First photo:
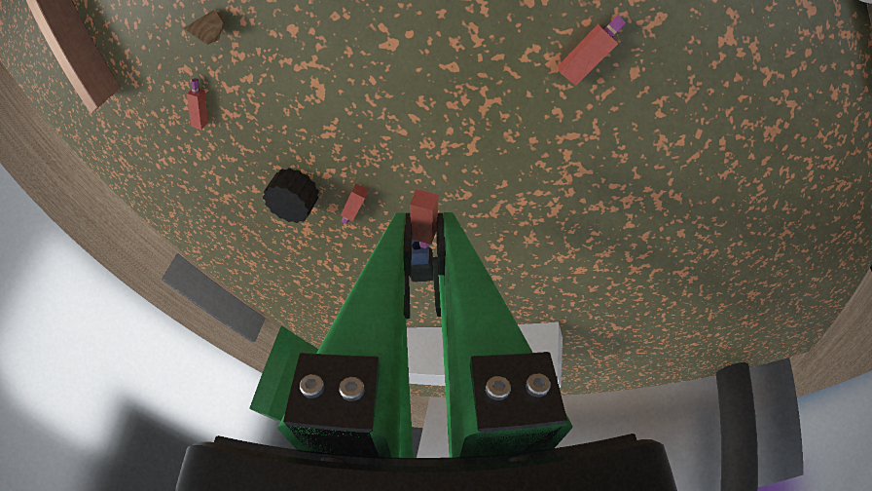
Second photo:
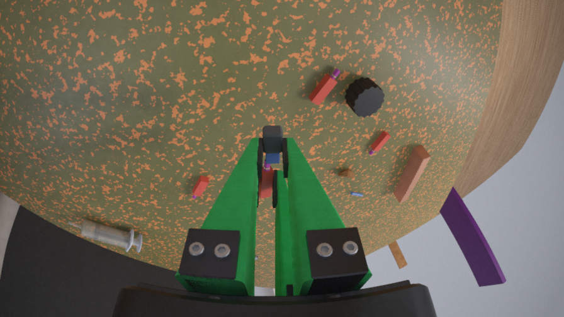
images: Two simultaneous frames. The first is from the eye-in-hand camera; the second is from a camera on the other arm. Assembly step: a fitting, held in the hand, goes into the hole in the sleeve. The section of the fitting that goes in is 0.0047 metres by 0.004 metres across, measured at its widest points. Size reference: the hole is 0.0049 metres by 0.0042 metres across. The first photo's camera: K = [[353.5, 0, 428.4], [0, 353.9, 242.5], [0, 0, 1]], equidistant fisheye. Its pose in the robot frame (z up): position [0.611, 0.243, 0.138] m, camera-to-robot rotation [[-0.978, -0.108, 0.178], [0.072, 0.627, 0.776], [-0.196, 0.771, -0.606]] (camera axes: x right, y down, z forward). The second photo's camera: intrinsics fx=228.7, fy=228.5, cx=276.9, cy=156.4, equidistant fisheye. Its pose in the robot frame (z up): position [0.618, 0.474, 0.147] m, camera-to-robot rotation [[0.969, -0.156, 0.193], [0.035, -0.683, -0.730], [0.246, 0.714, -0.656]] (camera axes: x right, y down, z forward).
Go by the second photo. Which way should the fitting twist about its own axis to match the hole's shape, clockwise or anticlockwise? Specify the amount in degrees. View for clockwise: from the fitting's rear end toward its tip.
18.6° anticlockwise
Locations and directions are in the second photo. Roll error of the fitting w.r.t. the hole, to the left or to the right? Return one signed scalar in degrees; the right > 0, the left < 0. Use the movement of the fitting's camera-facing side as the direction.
18.6
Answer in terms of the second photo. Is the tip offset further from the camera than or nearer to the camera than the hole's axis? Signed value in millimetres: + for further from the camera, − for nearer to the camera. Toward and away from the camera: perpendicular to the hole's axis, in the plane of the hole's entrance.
0.0
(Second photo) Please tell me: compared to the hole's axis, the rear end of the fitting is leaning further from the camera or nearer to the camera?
Nearer
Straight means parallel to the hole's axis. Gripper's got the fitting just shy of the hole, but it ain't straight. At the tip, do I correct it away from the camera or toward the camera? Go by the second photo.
Toward
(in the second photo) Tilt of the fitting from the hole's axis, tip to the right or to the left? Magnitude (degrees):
5.5° right
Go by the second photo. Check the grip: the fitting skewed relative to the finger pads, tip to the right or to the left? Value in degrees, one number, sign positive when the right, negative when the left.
0.0
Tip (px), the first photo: [424, 244]
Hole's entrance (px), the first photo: [416, 245]
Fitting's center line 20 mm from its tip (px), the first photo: [424, 219]
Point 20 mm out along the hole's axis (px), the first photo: [410, 217]
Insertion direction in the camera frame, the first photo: [0.09, 0.55, 0.83]
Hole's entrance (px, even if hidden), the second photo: [272, 159]
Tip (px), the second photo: [267, 160]
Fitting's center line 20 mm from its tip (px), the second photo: [265, 181]
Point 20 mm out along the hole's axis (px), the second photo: [272, 179]
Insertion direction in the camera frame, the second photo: [0.01, -0.75, -0.67]
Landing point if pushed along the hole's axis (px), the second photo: [267, 159]
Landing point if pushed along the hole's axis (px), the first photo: [424, 244]
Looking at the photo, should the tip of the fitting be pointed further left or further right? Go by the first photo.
It should be pointed further right.
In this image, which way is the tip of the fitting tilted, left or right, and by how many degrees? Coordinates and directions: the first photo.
Left, 4.7 degrees
